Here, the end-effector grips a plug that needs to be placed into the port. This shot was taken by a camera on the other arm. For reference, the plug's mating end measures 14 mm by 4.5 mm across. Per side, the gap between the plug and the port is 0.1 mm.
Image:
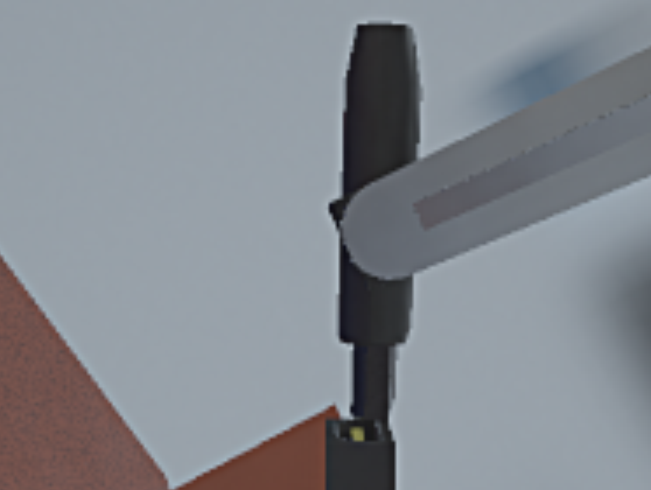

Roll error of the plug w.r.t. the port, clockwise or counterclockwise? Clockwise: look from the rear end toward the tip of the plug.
Clockwise

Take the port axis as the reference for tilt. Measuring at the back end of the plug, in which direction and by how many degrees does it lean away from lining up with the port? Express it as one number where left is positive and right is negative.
-2°

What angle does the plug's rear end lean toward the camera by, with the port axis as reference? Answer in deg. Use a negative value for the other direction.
2

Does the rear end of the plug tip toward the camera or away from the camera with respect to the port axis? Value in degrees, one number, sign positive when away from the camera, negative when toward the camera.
-2

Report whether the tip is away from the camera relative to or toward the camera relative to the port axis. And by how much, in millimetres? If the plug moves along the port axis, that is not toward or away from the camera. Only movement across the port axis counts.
Unclear from this view: somewhere between 3.0 mm toward and 8.0 mm away. A closer look or another angle would help.
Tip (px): (372, 409)
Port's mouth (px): (358, 429)
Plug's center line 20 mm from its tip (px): (378, 242)
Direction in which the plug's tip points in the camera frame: [-0.02, 0.97, 0.22]
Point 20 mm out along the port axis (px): (358, 263)
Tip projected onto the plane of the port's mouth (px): (372, 430)
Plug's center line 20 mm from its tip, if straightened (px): (373, 242)
